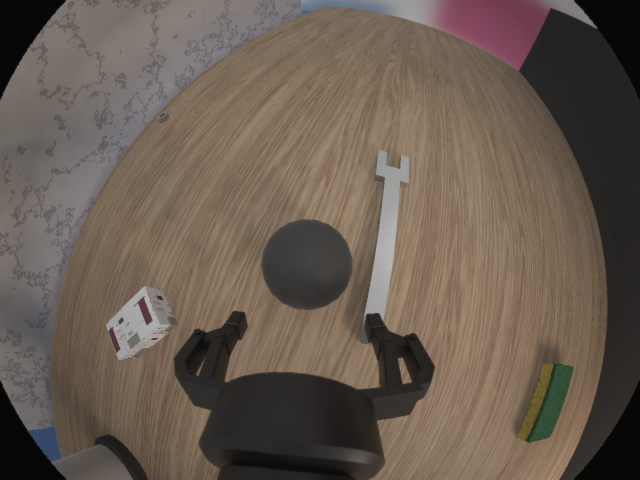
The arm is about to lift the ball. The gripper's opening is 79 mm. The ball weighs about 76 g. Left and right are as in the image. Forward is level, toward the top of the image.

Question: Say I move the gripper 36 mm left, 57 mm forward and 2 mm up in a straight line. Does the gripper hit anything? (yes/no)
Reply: yes
